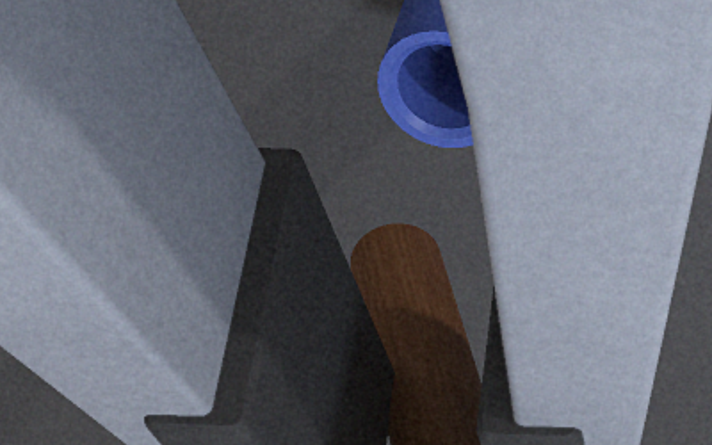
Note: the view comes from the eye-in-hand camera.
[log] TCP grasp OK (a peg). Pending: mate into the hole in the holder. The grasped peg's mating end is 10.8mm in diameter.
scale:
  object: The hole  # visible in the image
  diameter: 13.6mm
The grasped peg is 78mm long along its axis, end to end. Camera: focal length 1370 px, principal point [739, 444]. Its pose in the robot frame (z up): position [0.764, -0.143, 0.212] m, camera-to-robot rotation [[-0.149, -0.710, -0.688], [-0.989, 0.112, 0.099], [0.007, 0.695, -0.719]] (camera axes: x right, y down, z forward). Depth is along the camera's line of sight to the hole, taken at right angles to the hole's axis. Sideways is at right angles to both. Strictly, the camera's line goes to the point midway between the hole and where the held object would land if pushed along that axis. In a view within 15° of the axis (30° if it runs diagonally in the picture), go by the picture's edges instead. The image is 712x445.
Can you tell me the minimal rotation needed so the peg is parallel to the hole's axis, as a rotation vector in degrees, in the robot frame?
[-18, 1, 0]
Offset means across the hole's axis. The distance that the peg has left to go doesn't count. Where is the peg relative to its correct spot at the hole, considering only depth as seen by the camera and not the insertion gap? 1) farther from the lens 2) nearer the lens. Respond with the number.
2
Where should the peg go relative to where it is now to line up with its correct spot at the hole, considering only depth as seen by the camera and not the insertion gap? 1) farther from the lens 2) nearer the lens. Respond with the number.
1
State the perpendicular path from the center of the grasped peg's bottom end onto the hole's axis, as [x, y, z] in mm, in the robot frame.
[-1.1, 0.9, 0.0]
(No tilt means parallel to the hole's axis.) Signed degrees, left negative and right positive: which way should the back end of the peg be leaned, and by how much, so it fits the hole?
-16°
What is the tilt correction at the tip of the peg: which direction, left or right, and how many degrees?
Right, 16°
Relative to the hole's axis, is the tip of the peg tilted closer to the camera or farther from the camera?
Farther
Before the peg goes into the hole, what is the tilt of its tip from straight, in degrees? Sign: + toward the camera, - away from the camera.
-8°
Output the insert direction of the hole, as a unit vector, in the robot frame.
[0.00, 0.00, -1.00]
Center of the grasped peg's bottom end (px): [396, 261]
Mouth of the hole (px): [443, 91]
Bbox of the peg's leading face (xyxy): [350, 223, 440, 298]
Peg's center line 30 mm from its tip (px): [437, 417]
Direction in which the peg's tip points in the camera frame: [-0.32, -0.64, 0.70]
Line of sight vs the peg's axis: 34 deg
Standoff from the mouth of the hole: 43 mm
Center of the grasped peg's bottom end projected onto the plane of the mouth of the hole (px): [447, 83]
